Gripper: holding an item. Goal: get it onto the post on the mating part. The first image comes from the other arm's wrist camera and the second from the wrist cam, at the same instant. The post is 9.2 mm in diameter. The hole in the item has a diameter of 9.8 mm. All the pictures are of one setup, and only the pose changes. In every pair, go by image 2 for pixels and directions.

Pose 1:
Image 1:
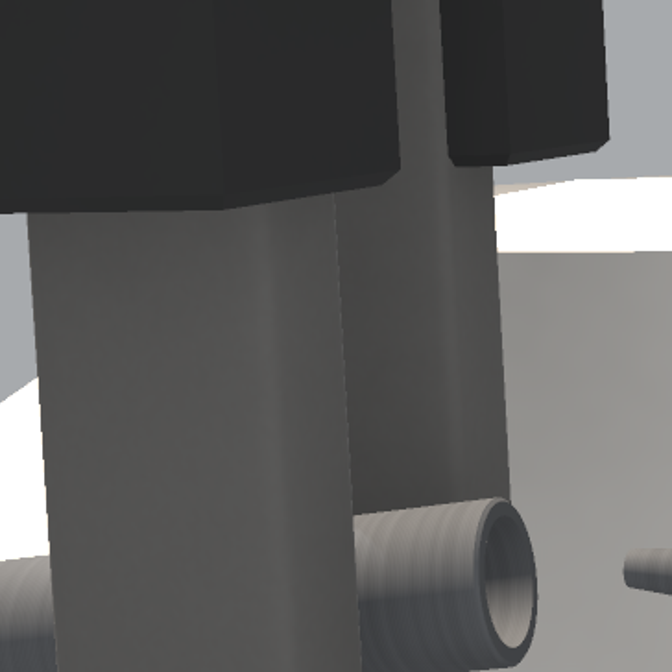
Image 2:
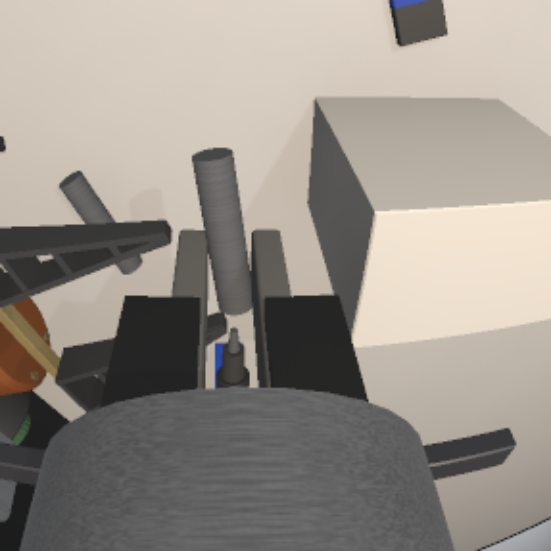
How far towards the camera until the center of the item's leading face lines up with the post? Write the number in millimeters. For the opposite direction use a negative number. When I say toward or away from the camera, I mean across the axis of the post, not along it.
2.1

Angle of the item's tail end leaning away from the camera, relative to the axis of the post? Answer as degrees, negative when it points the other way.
7.6

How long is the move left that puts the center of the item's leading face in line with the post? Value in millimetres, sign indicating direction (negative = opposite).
0.7

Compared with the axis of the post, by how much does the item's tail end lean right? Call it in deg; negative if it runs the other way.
-8.7

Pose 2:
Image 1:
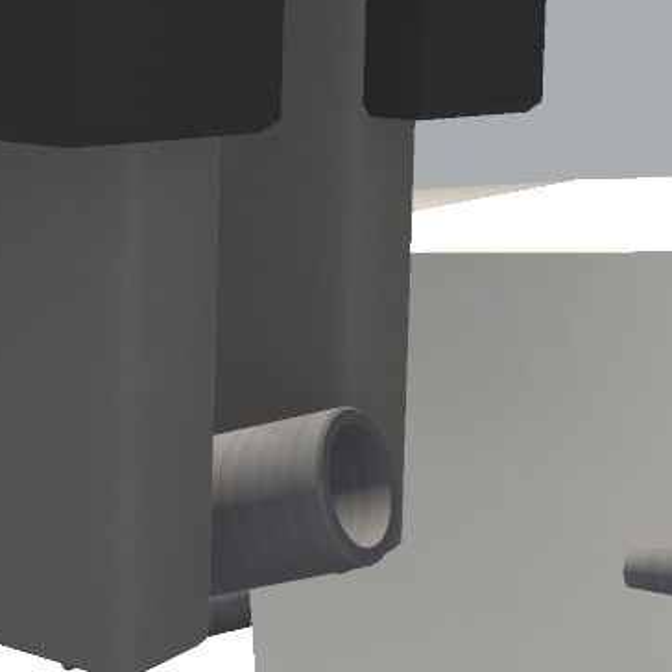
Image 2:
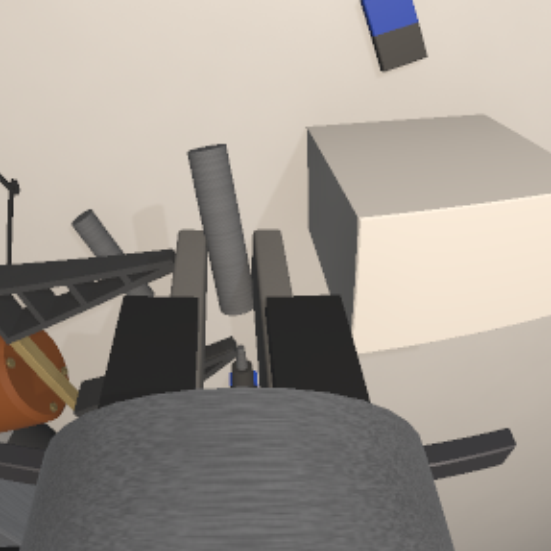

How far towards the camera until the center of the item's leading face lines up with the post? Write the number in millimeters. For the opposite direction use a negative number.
-4.9

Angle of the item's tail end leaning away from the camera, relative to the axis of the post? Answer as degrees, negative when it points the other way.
12.1

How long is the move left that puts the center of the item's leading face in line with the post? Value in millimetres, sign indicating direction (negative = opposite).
0.0

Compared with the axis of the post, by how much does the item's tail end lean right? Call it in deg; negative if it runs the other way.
-7.3

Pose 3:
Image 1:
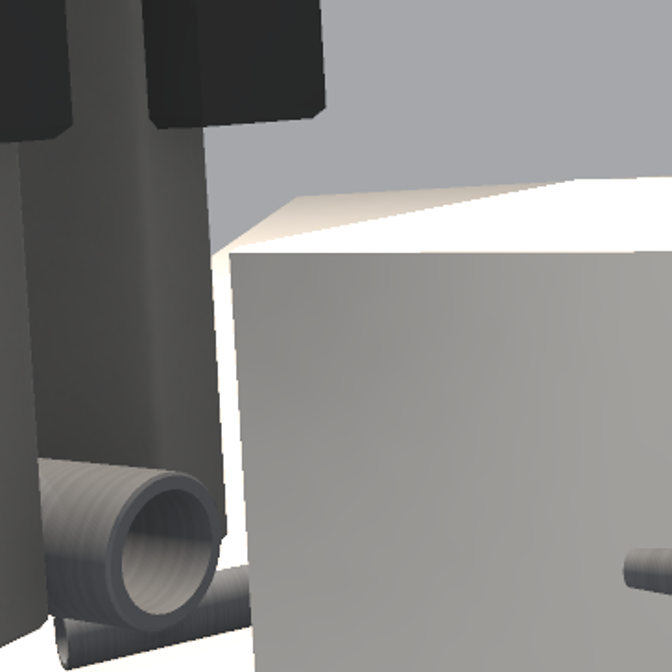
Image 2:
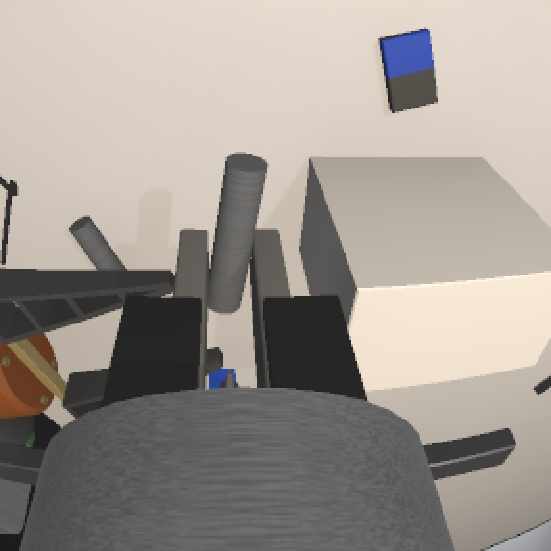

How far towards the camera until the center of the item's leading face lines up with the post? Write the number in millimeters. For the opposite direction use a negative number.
0.1

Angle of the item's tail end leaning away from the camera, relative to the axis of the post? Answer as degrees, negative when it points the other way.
0.5

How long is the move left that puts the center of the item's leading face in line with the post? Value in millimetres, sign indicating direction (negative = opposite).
-4.1

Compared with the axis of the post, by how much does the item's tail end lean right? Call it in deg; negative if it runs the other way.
5.4
